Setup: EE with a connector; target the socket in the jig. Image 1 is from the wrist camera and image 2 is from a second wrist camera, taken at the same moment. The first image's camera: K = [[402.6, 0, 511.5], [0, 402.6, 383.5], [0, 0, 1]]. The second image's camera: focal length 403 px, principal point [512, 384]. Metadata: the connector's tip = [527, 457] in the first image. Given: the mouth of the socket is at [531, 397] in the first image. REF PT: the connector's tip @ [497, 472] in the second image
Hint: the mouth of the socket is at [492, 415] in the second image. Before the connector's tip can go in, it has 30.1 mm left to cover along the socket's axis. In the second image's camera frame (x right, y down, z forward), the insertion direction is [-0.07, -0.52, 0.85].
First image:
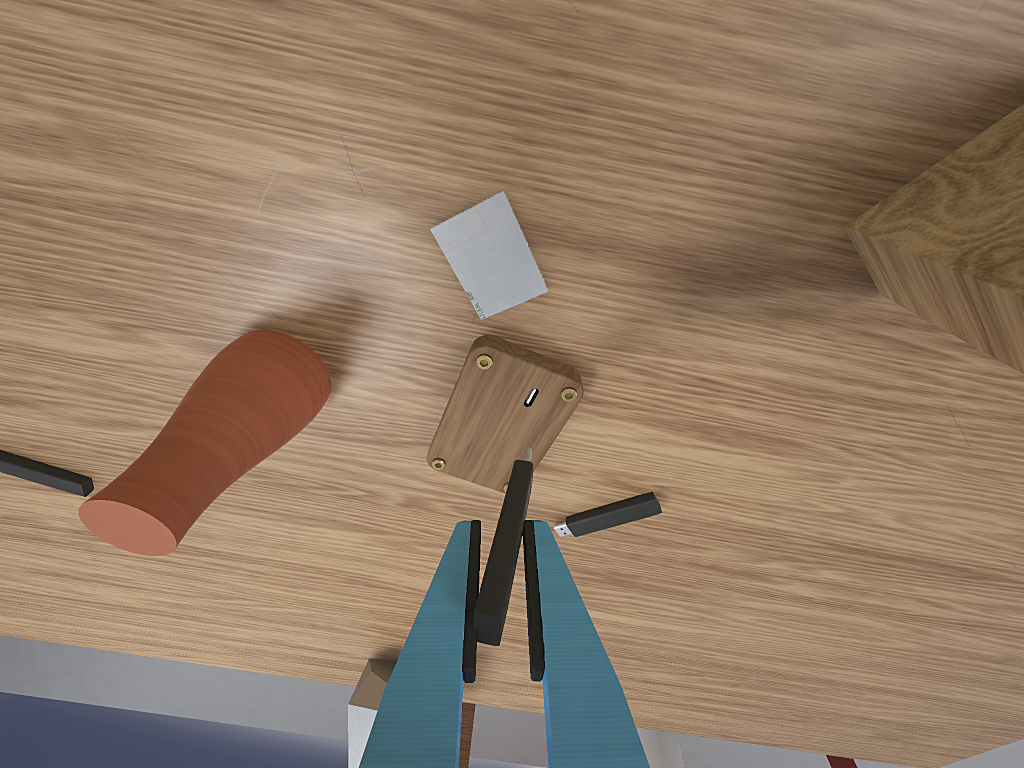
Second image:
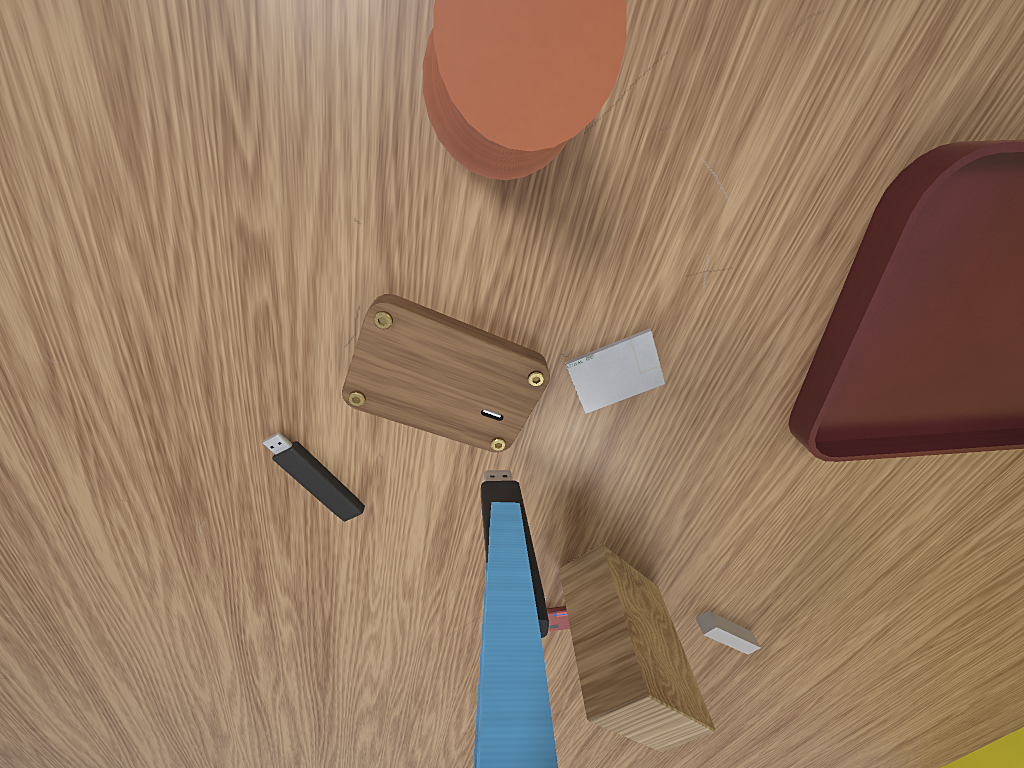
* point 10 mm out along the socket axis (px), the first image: [530, 415]
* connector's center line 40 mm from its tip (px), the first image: [497, 586]
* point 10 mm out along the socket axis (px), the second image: [493, 432]
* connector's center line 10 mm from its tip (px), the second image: [500, 494]
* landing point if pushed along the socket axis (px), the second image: [494, 414]
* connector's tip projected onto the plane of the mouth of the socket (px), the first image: [530, 396]
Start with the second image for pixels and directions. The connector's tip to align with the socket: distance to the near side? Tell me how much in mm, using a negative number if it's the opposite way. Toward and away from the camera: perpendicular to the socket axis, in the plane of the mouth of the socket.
-0.3
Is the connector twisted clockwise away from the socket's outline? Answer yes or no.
No
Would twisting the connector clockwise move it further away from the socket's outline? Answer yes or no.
No
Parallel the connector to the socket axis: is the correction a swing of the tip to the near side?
yes
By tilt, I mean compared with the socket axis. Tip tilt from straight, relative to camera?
7° away from the camera.
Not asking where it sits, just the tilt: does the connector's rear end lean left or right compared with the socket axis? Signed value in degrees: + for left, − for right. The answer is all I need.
-3
